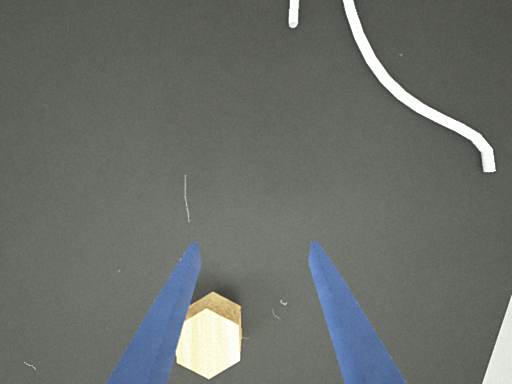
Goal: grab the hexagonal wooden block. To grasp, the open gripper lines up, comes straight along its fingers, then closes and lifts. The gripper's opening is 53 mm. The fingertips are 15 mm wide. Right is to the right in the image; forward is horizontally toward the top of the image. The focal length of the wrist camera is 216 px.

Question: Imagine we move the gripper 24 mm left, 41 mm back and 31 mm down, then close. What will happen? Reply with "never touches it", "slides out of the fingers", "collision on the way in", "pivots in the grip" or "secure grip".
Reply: secure grip

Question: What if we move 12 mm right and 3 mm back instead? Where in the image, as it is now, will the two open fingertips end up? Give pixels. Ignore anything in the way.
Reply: (224, 257) and (334, 256)

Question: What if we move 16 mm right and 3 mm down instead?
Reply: (233, 250) and (339, 249)

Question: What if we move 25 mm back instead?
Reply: (200, 303) and (309, 302)
